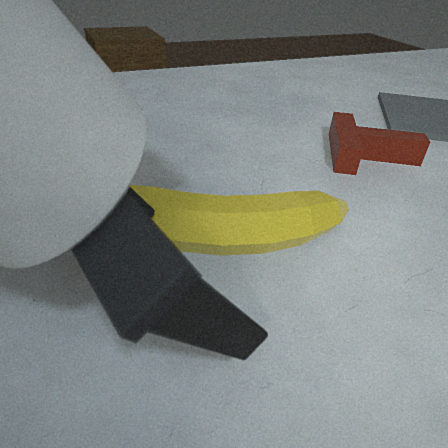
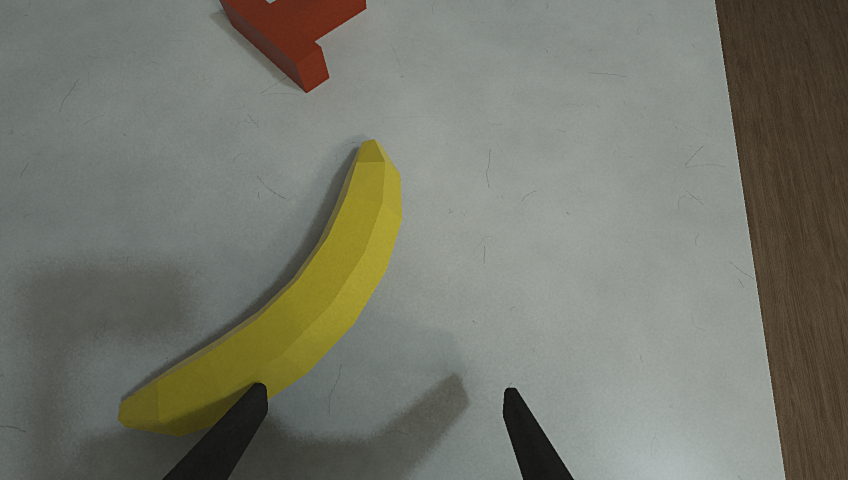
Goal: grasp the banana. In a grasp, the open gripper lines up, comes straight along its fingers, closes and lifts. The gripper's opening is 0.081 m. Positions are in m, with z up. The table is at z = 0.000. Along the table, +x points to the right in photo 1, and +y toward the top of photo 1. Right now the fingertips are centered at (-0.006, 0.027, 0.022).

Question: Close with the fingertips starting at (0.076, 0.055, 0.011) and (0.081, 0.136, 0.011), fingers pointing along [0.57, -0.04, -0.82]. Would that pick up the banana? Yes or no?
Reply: No
